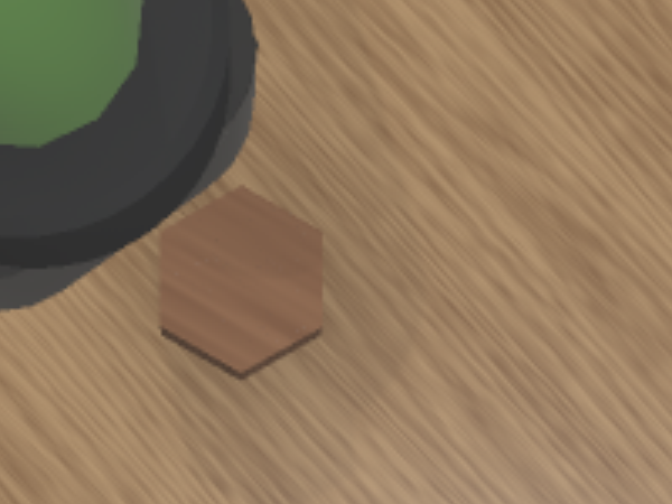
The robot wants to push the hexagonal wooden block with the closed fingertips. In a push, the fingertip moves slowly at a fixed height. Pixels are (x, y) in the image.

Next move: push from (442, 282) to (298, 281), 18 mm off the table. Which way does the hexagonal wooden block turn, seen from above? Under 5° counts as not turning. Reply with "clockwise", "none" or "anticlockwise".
none
